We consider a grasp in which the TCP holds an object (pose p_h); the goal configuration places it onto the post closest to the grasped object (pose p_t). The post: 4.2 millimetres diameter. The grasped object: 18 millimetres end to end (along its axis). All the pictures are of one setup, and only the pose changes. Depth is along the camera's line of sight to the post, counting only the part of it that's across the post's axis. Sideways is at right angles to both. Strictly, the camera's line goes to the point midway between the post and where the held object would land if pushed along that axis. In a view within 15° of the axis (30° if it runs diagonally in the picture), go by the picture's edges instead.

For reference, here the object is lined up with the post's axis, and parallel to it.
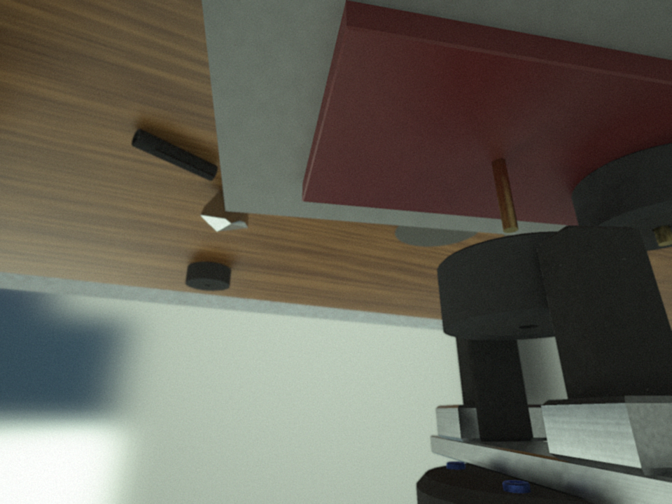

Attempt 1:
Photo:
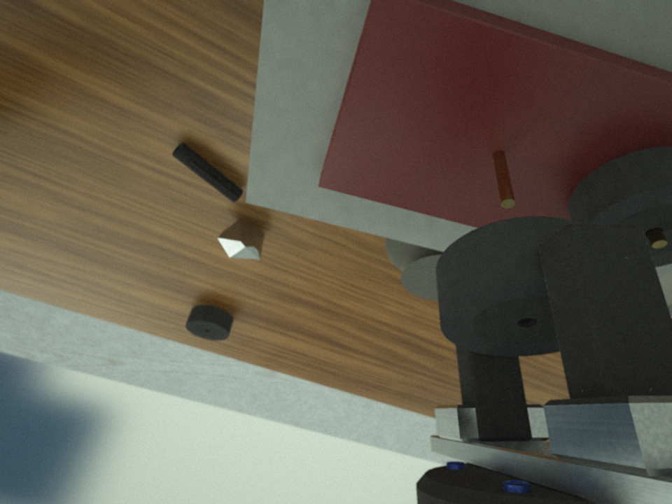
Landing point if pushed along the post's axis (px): [504, 210]

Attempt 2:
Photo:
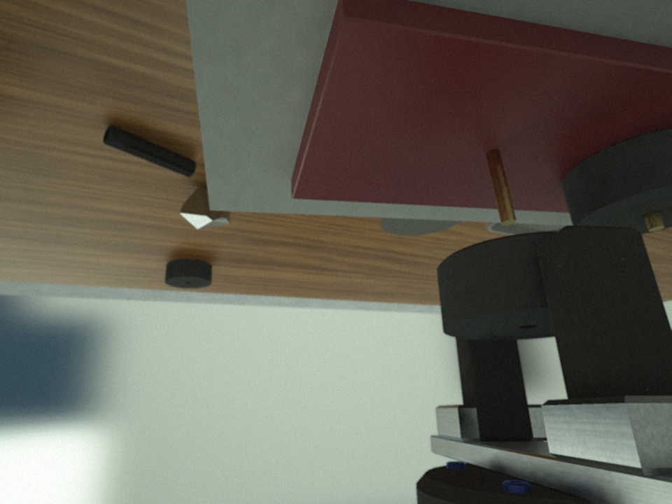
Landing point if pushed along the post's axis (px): [508, 224]

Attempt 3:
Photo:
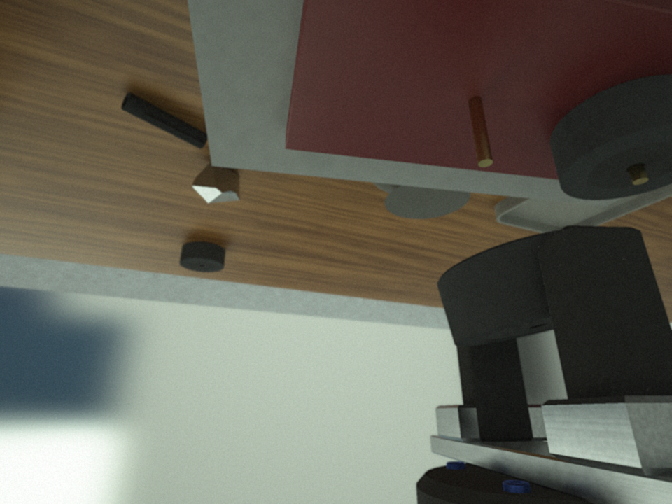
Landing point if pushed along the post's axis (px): [497, 173]

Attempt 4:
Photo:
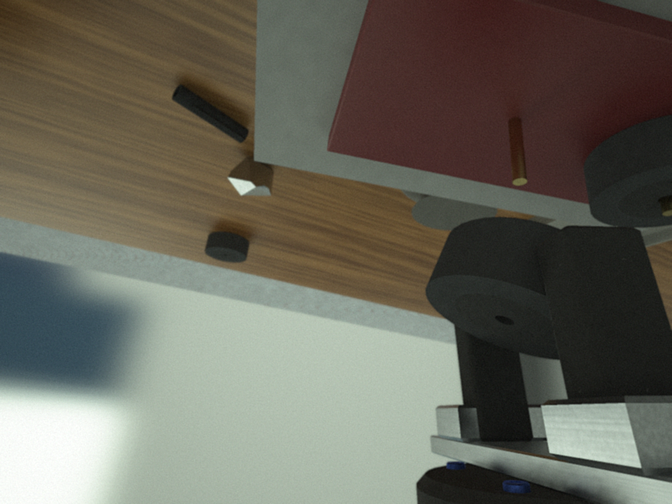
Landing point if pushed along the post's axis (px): [516, 179]
